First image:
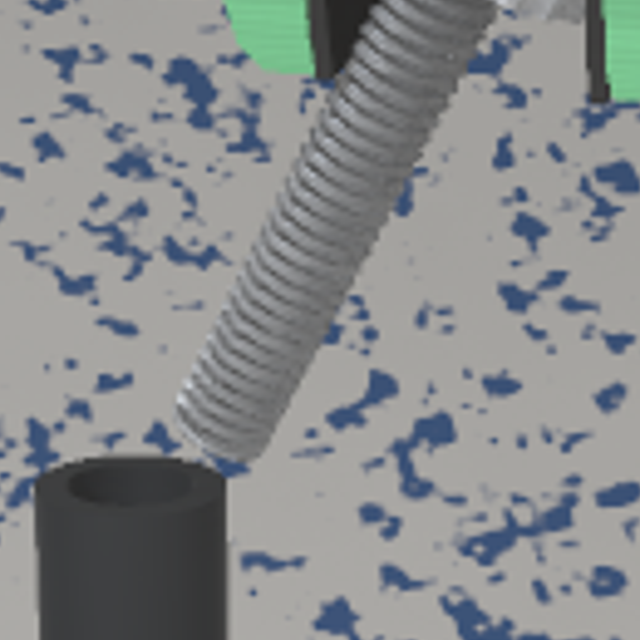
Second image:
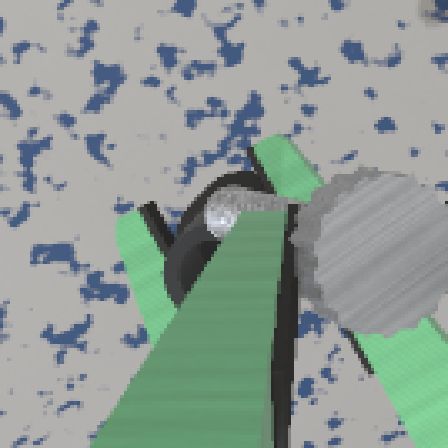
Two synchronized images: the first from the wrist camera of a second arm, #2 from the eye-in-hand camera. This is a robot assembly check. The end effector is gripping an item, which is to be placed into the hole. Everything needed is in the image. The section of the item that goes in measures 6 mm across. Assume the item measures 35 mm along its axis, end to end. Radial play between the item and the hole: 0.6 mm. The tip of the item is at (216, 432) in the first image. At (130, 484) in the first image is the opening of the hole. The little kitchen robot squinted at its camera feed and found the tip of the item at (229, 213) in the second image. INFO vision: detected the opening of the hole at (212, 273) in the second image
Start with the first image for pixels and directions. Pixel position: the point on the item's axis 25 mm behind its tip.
(418, 42)
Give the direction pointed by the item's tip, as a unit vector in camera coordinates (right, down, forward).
[-0.43, 0.73, 0.54]
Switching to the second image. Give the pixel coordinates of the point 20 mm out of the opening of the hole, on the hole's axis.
(192, 307)
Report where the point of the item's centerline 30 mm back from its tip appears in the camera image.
(359, 247)
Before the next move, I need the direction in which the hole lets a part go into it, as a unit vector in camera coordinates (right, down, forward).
[-0.04, -0.09, 1.00]
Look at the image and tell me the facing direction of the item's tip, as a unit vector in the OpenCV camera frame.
[-0.50, -0.07, 0.86]
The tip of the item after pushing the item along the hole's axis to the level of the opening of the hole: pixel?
(230, 211)
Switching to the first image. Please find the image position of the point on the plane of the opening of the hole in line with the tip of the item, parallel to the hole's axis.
(216, 455)
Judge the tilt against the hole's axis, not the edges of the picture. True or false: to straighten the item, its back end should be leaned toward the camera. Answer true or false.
false
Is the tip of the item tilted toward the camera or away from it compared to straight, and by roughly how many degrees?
Away from the camera, 13°
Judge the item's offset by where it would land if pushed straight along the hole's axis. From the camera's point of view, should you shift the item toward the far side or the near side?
The near side
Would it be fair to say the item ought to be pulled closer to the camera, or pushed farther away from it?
pulled
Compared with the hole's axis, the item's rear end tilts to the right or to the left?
right
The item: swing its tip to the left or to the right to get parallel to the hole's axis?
right
